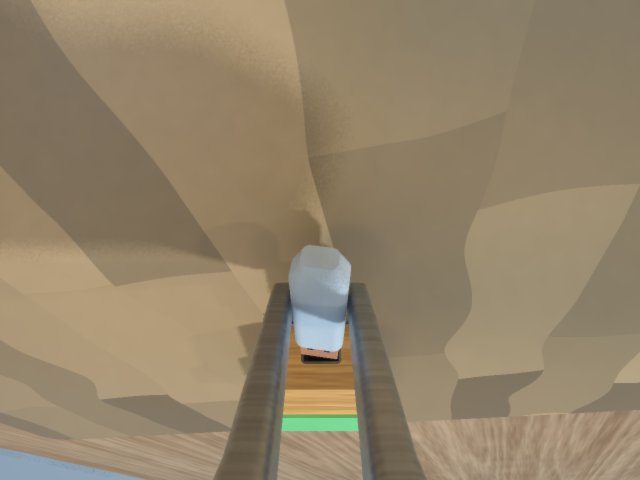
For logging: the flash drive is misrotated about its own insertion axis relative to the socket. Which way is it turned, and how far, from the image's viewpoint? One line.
clockwise 9 degrees
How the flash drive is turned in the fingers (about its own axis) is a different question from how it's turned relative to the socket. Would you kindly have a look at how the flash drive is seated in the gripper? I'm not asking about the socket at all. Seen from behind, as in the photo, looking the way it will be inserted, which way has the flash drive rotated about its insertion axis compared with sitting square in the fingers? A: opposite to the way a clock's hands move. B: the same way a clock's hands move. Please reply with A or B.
B
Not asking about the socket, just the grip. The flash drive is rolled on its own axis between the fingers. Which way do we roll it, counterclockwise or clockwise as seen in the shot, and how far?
Counterclockwise, 9°
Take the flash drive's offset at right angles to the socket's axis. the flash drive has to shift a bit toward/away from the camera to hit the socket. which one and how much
away, 3.4 mm
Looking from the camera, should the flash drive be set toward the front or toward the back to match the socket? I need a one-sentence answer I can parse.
It should be set toward the back.
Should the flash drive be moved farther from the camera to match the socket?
Yes
